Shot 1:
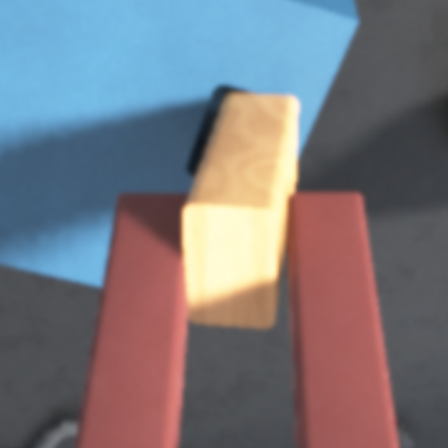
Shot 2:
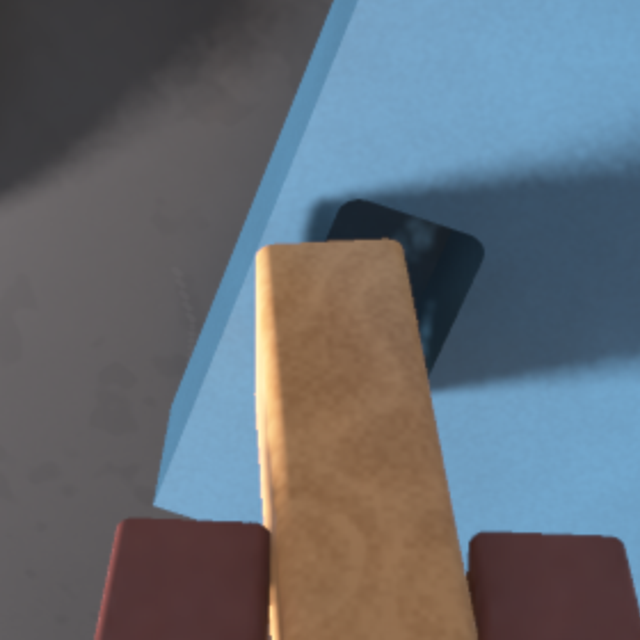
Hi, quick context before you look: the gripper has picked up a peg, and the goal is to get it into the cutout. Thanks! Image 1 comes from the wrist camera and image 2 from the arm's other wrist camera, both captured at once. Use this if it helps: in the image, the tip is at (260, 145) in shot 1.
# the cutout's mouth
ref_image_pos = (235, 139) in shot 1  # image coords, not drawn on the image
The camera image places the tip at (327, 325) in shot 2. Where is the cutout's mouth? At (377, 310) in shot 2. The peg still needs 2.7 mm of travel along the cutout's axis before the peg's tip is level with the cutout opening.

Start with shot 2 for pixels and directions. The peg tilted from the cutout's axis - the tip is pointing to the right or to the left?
left
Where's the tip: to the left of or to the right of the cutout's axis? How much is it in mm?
left, 5.1 mm
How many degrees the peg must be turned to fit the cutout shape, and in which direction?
19° clockwise
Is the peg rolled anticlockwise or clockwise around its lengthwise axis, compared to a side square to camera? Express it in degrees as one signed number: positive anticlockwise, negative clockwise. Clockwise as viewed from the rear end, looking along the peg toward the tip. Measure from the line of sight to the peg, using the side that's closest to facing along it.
-7
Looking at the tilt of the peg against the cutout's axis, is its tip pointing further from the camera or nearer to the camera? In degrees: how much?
nearer, 9 degrees
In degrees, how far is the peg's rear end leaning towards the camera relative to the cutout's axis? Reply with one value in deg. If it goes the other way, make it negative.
-9
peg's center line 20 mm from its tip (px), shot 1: (249, 190)
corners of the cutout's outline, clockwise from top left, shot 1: (216, 81), (290, 102), (252, 192), (183, 174)
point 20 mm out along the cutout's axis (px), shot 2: (378, 447)
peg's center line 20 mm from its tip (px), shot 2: (348, 493)
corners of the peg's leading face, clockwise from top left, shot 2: (256, 244), (404, 238), (393, 400), (255, 407)
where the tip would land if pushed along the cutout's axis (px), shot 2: (328, 309)
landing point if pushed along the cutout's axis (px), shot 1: (259, 138)
